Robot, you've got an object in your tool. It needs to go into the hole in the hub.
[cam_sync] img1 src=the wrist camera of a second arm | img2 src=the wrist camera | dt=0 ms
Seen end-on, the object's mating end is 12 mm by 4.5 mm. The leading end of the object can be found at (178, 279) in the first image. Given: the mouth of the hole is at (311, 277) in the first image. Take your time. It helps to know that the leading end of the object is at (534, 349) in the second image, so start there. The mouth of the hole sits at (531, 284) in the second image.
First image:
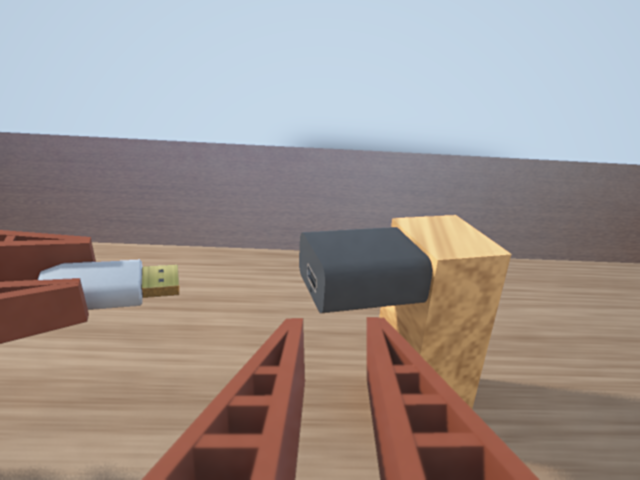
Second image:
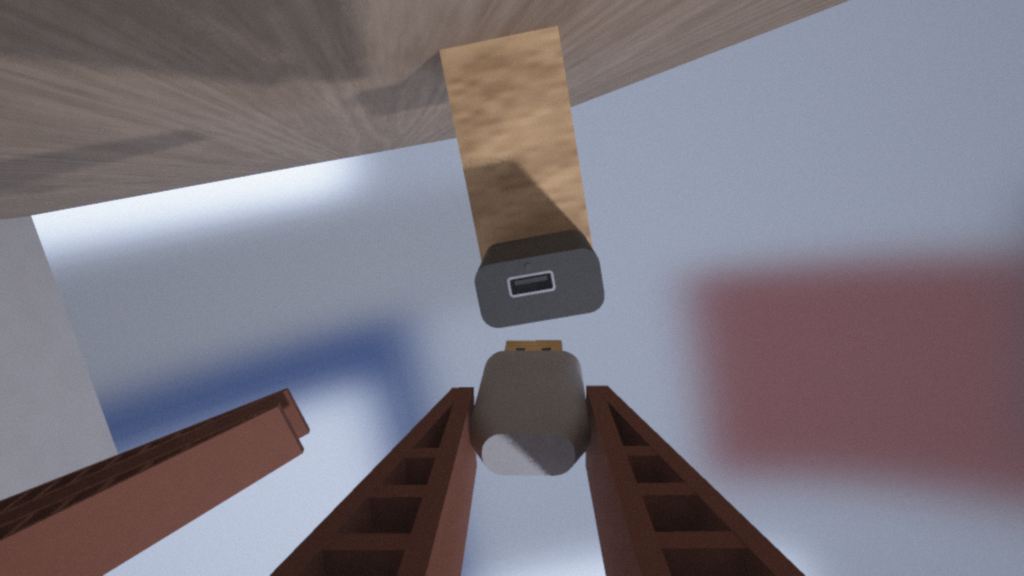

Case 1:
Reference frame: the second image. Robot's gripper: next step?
Roll the object 9.2° counterclockwise, as seen from its back end. Shift the object 1 mm left and 4 mm toward the top of the picture. Then slide it straight in.
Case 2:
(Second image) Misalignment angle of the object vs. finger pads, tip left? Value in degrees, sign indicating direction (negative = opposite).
-2.0
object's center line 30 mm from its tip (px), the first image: (83, 286)
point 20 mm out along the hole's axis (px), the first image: (259, 282)
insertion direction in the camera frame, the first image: [0.96, -0.06, 0.27]
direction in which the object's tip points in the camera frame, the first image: [0.95, -0.04, 0.31]
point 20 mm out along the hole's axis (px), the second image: (531, 301)
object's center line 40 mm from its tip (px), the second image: (528, 446)
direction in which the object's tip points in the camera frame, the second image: [0.06, -0.26, 0.96]
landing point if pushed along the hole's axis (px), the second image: (533, 296)
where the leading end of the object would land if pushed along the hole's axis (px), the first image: (312, 269)
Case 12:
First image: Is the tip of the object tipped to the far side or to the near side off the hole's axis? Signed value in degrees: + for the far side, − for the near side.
2.3
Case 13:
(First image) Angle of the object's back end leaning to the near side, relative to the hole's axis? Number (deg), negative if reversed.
2.3
